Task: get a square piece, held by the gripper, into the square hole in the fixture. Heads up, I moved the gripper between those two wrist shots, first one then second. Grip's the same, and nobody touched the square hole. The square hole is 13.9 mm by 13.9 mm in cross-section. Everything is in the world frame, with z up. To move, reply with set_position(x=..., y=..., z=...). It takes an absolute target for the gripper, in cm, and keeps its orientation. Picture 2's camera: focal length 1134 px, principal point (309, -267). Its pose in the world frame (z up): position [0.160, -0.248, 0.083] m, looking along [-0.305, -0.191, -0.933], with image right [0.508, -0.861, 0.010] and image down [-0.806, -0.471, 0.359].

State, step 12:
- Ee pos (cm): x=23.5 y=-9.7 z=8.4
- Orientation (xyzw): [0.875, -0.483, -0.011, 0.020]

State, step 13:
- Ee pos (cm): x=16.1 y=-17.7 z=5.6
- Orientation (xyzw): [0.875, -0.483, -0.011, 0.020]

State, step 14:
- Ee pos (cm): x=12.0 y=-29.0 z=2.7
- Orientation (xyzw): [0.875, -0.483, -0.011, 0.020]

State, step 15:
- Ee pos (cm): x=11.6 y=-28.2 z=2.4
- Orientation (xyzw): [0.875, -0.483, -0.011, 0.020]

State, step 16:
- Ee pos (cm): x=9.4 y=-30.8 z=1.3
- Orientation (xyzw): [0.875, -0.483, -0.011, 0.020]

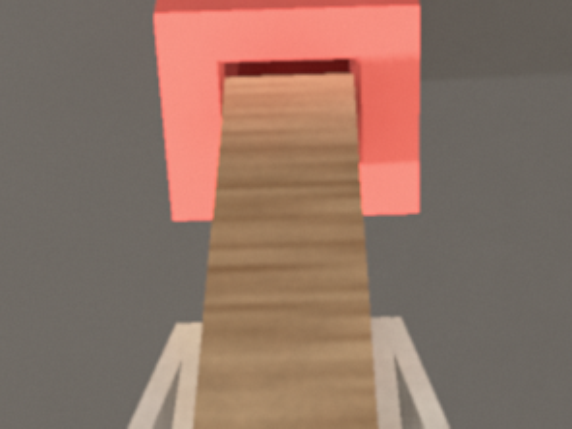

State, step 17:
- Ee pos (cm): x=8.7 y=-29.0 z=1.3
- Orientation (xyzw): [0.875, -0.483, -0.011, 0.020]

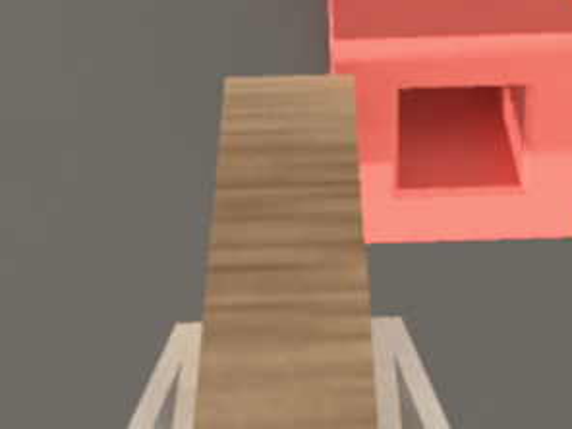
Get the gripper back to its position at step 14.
set_position(x=12.0, y=-29.0, z=2.7)
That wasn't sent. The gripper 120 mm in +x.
set_position(x=20.7, y=-29.0, z=1.3)
